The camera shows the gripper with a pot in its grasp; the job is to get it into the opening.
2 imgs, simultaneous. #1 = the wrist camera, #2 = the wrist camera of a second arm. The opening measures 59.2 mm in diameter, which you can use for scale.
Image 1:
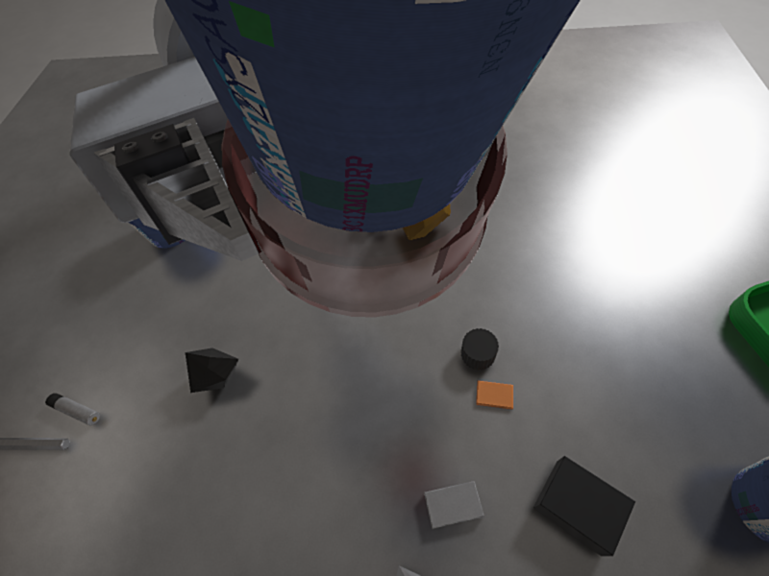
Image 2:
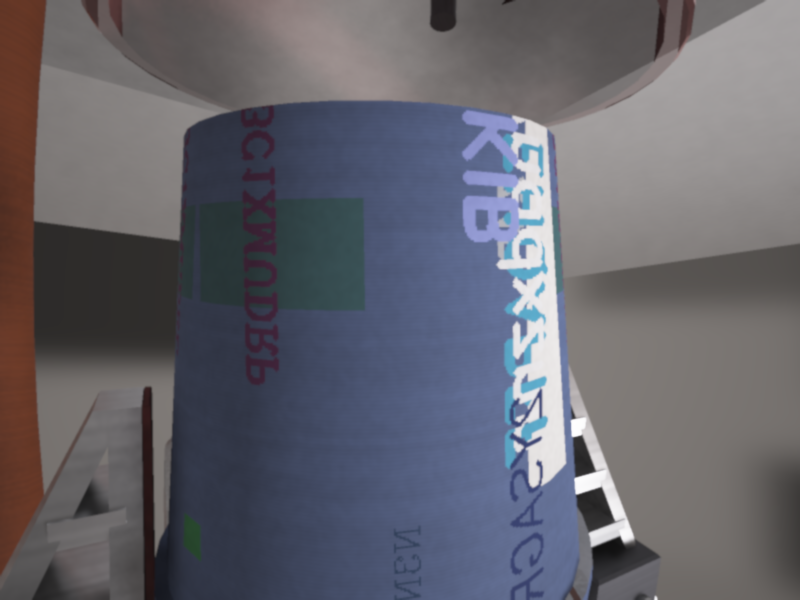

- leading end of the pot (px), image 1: (365, 129)
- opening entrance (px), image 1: (365, 137)
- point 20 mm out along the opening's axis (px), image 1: (362, 62)
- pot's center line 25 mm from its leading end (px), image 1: (369, 12)
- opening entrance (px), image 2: (391, 77)
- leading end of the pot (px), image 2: (374, 152)
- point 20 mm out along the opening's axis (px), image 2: (384, 239)
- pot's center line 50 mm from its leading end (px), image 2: (378, 495)
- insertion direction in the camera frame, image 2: [0.04, -0.99, -0.11]
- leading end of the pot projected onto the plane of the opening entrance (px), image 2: (376, 89)
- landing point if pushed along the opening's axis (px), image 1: (366, 155)

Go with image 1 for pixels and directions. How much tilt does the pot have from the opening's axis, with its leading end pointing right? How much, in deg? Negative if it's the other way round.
-3

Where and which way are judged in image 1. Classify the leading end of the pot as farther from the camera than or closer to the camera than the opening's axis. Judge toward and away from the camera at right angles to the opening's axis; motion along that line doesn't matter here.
closer

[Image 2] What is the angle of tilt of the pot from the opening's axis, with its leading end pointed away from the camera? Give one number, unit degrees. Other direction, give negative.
-1
